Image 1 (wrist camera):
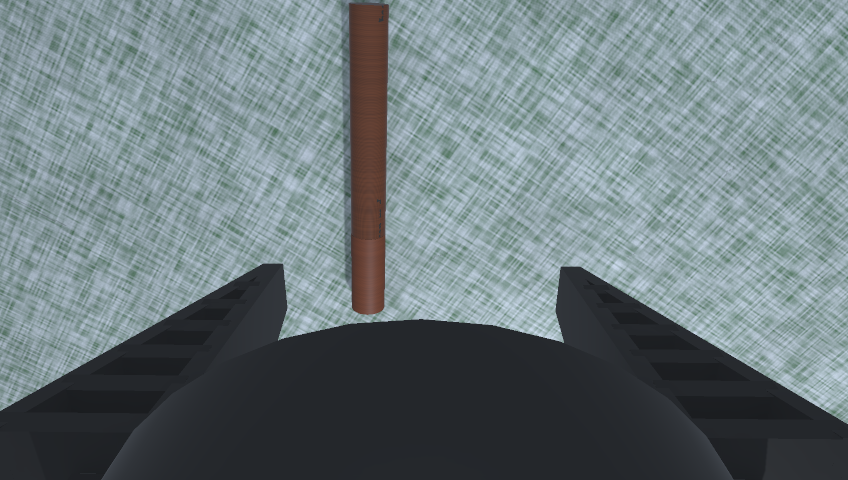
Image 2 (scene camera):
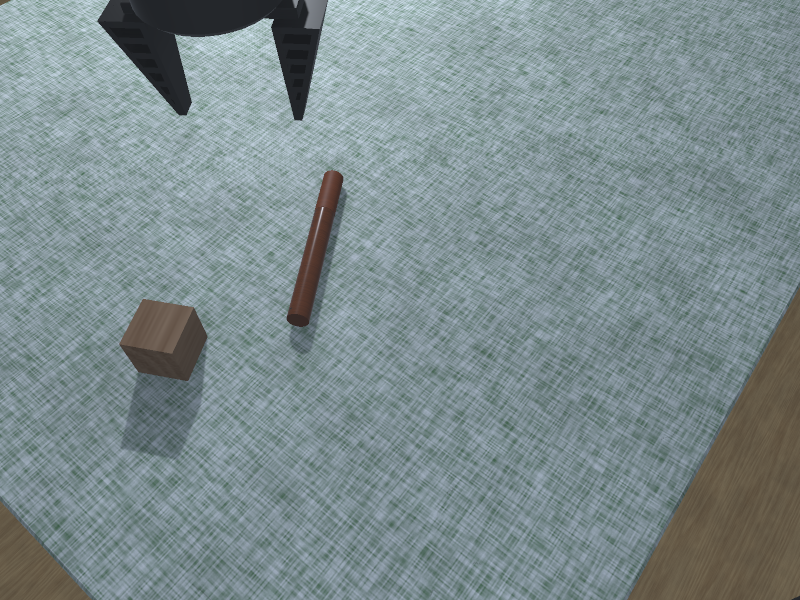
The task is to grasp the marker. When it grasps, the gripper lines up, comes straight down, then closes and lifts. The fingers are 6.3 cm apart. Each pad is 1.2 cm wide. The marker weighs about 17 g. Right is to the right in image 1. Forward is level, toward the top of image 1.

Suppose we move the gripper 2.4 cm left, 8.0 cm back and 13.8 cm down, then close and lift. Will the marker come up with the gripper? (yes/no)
yes
